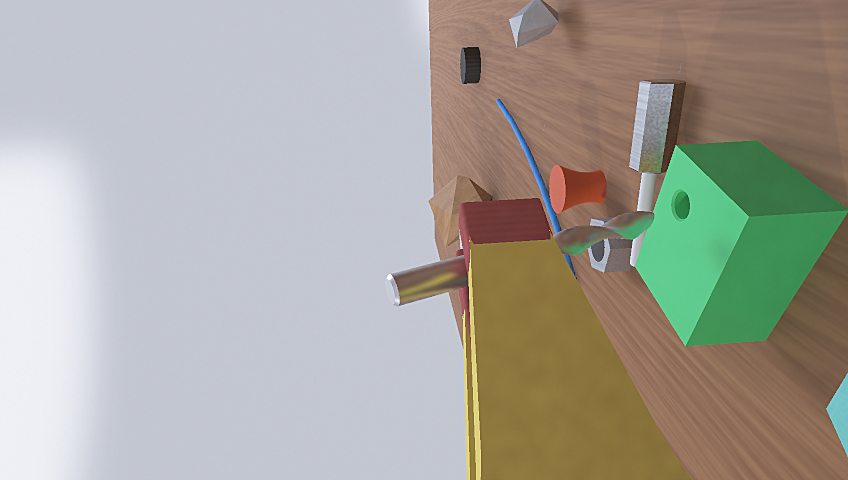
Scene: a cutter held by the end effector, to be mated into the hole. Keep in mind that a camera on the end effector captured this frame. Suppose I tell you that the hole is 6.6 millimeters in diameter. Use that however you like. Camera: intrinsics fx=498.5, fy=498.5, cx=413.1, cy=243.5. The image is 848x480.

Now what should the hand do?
Swing the cutter's rear end 9 degrees up in the image and 18 degrees away from the camera, pivoting on its leading end. Shift the cutter 3.3 mm up in the image and 3.1 mm away from the camera. Then guide it straight in.
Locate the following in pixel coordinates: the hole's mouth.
(680, 205)
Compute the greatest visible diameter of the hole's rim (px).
28
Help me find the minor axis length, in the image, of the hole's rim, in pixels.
16
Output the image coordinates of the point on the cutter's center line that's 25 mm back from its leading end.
(557, 245)
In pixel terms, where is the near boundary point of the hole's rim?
(688, 204)
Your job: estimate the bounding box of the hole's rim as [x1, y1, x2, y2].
[672, 191, 688, 219]
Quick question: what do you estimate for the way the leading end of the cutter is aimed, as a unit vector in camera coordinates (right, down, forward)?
[0.91, -0.22, 0.34]
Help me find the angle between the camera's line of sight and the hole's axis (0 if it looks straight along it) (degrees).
59
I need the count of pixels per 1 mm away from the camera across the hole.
2.5
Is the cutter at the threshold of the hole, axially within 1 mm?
no
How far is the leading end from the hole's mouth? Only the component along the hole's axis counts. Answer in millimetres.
9.8 mm
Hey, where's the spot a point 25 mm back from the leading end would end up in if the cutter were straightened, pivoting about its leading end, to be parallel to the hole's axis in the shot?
(538, 228)
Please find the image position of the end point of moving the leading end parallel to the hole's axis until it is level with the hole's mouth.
(688, 218)
